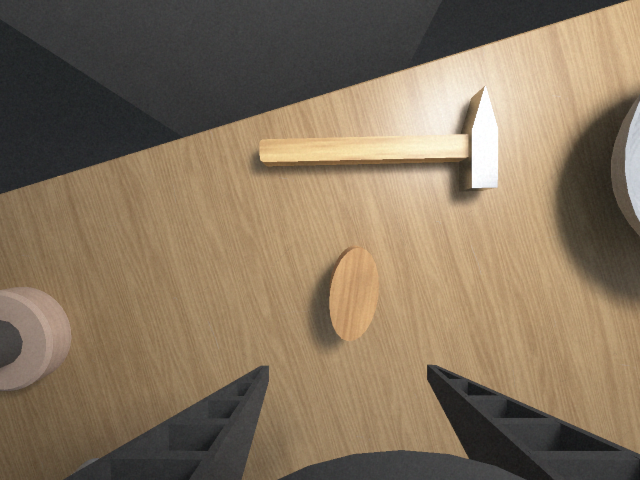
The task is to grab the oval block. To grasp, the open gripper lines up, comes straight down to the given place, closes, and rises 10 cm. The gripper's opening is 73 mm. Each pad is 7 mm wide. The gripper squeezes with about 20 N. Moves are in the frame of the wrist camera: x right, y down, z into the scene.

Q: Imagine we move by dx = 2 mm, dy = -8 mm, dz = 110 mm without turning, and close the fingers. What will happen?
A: It's held firmly, and lifts cleanly.

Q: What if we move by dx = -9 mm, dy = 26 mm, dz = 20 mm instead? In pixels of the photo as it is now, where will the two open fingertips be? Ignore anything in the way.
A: [260, 402] and [396, 402]

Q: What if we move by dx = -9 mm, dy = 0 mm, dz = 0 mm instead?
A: [249, 372] and [407, 372]
